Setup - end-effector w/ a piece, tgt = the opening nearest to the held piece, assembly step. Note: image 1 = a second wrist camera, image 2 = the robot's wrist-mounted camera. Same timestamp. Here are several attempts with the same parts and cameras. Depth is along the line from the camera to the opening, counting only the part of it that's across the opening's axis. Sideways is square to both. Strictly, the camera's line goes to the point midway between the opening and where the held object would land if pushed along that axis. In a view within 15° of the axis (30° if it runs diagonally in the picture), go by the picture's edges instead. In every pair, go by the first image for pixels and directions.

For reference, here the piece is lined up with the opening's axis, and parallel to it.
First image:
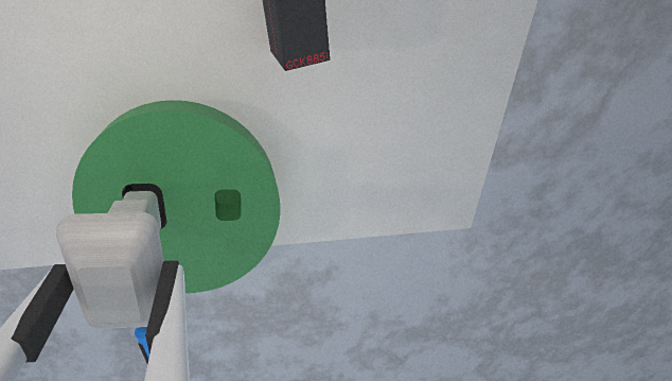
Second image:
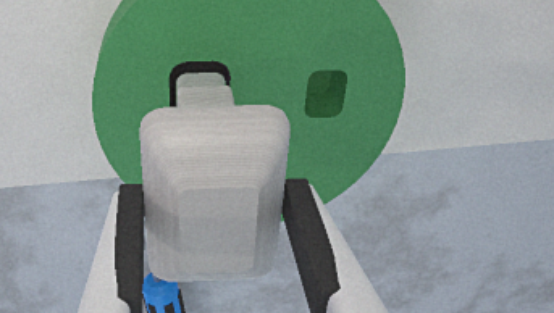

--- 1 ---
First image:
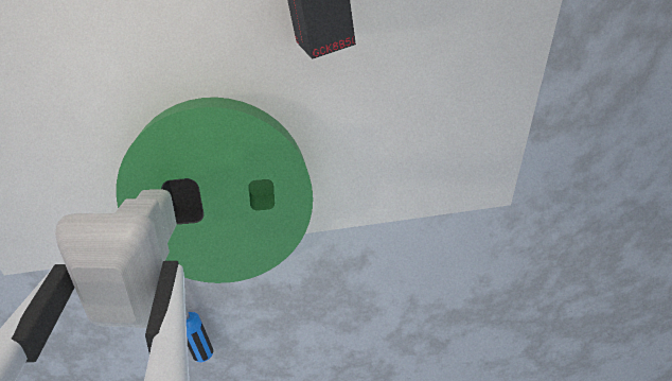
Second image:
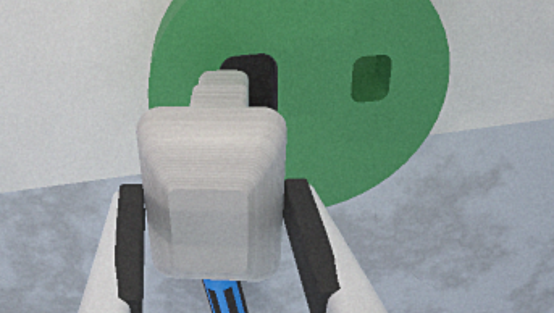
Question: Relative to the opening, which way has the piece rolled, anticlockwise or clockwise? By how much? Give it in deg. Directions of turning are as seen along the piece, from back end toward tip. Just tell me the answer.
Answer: clockwise, 2 degrees

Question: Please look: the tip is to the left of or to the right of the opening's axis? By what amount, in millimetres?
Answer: left, 12 mm
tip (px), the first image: (159, 209)

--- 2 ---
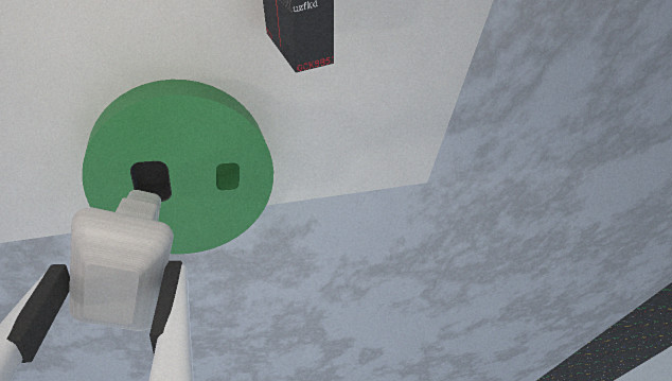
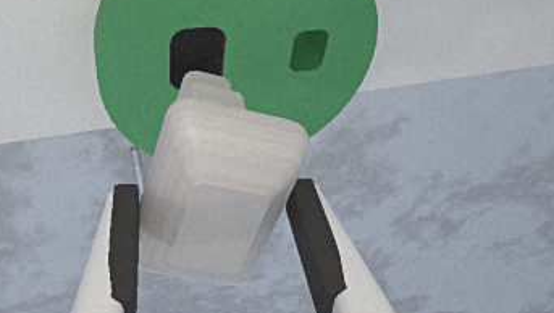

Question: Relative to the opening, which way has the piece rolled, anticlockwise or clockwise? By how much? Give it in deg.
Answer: clockwise, 15 degrees

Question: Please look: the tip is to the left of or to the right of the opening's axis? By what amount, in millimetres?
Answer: left, 4 mm
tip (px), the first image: (143, 210)

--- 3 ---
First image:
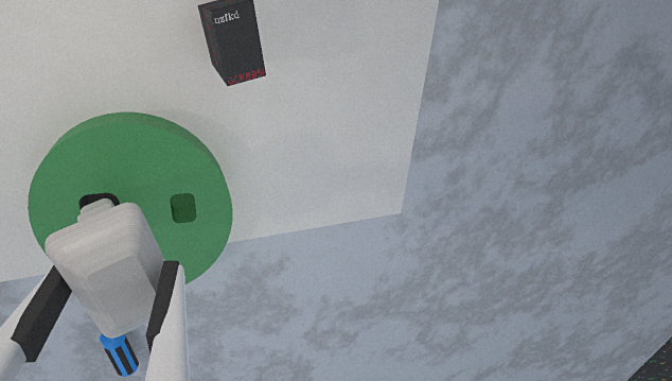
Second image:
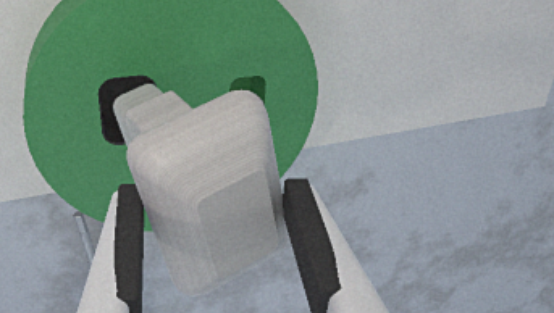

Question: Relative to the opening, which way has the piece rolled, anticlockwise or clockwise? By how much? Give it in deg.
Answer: anticlockwise, 13 degrees

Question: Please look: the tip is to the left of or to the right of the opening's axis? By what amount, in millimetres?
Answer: right, 1 mm

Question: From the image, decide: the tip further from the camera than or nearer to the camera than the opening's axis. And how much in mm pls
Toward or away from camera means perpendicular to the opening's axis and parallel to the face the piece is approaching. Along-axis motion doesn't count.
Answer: nearer, 6 mm
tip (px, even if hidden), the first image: (103, 220)

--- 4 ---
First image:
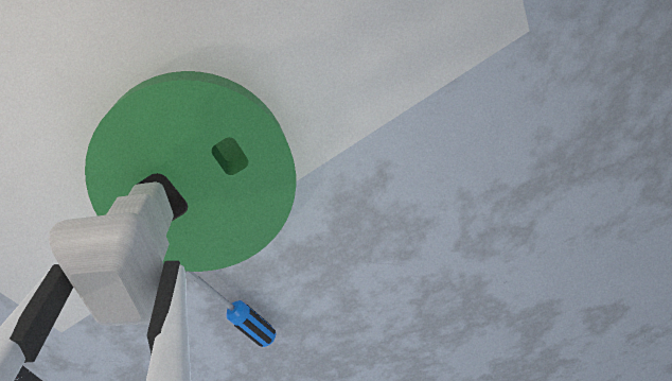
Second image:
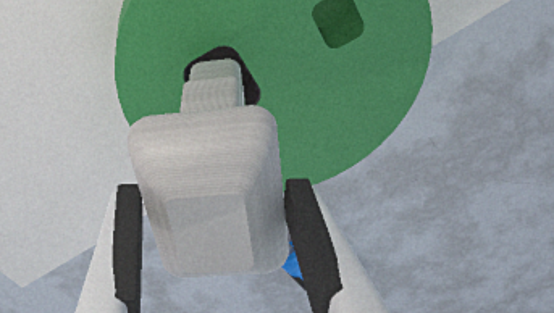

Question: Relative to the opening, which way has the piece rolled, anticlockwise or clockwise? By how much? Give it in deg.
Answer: clockwise, 21 degrees

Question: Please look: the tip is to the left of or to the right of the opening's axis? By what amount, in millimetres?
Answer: left, 3 mm

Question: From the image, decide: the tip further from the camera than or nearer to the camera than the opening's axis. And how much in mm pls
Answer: nearer, 2 mm
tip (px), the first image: (153, 201)

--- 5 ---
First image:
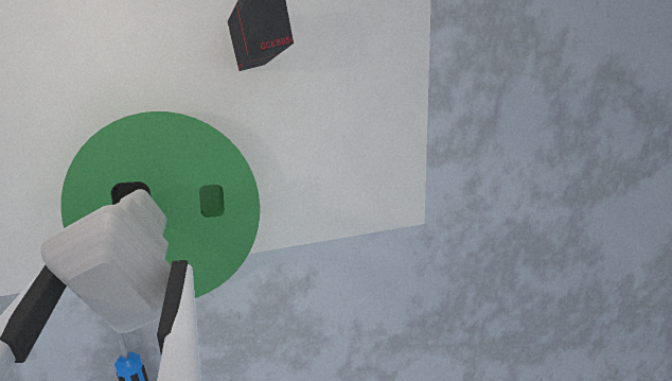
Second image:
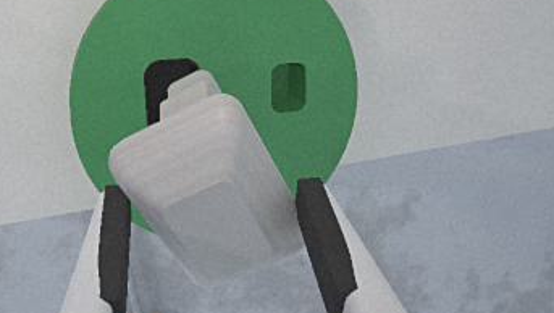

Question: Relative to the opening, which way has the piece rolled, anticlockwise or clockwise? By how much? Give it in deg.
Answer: anticlockwise, 28 degrees

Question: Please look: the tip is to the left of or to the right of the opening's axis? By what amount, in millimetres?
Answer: right, 8 mm

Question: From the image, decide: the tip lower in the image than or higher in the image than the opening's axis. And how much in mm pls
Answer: higher, 1 mm
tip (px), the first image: (144, 210)
